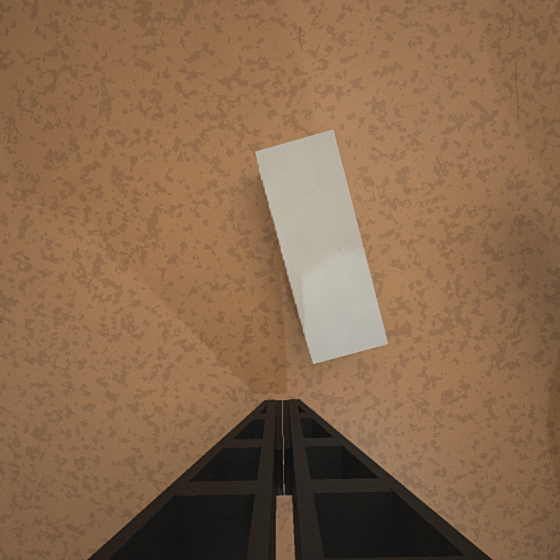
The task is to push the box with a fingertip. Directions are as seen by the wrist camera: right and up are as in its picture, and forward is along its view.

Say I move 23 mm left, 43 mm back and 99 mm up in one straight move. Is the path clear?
Yes.
